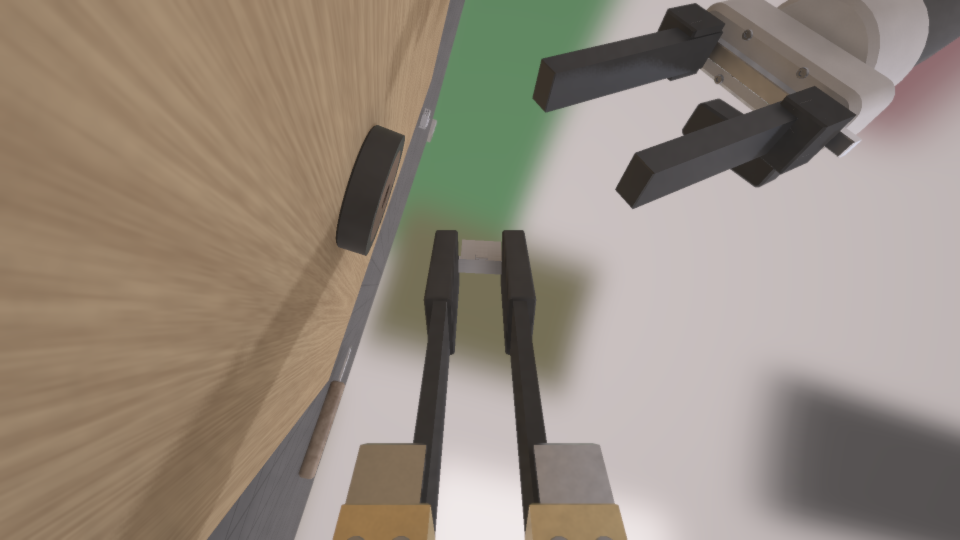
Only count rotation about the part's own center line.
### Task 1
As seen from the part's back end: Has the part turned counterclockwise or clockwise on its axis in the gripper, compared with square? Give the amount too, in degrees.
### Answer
3° clockwise
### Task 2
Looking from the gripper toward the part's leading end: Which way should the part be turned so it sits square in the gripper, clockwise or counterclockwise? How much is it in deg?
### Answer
3° counterclockwise
